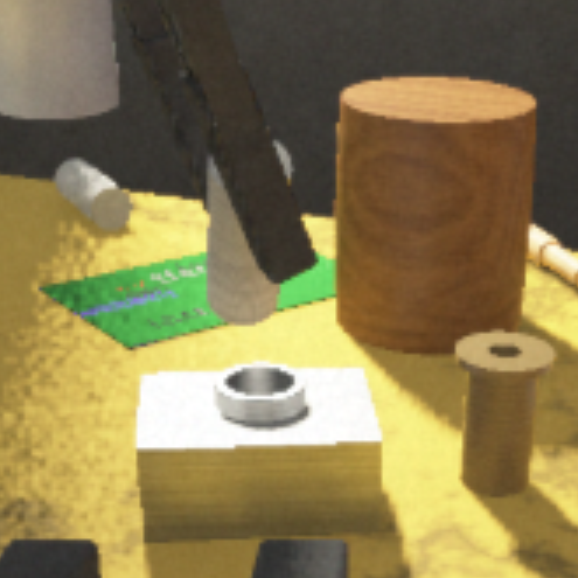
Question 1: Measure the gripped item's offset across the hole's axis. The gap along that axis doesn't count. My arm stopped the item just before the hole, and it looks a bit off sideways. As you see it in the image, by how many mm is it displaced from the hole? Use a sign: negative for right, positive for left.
+3.0 mm
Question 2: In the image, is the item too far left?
Yes
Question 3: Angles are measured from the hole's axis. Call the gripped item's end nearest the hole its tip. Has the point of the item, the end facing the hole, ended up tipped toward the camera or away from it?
Away from it
